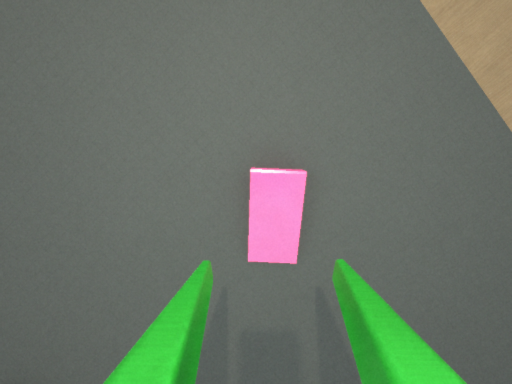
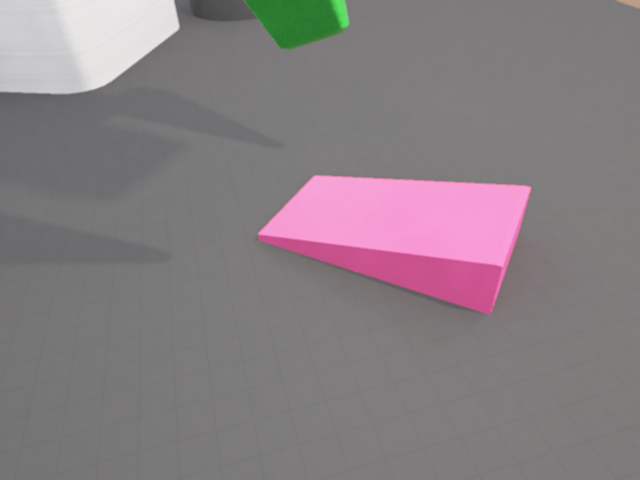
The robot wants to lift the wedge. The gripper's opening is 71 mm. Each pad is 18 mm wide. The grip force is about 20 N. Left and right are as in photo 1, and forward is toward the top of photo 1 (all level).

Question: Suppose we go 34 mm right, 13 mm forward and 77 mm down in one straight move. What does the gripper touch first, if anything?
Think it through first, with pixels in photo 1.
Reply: Path of the gripper's tip: (272, 269) to (306, 214)
Height above the table: 80 mm to 2 mm
After 75 mm, a finger hits the wedge at (261, 226).
Answer: The wedge
